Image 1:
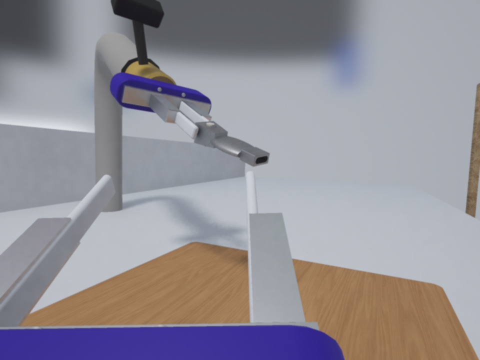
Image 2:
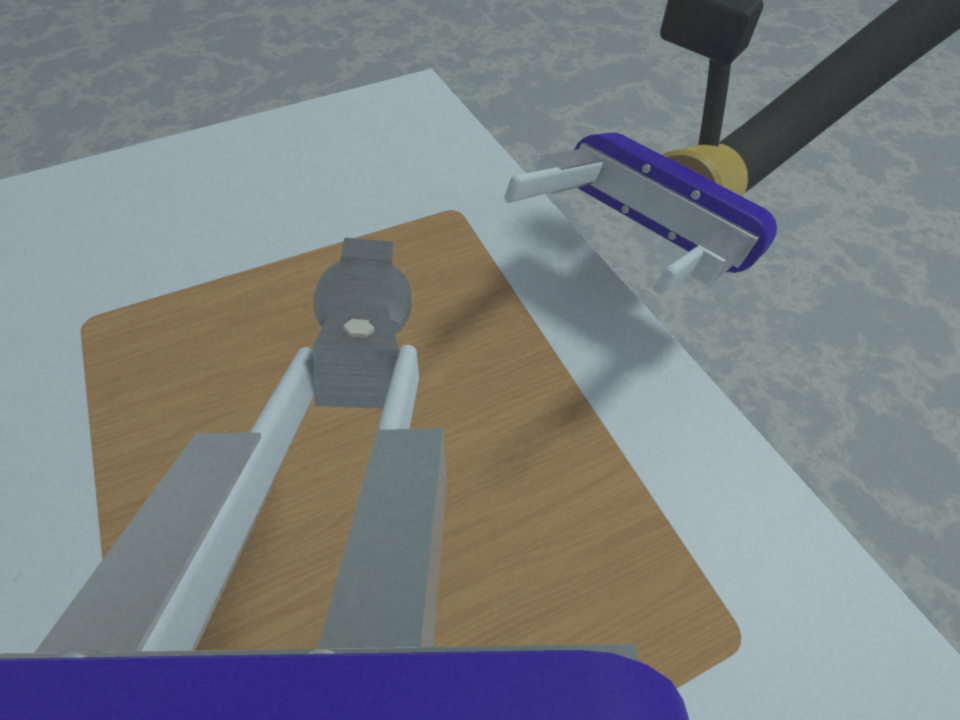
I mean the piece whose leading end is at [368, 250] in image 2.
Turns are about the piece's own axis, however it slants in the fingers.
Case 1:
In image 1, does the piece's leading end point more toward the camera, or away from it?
Toward
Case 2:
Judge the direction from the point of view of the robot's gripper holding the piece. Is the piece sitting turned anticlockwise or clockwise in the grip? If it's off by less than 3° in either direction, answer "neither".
Clockwise
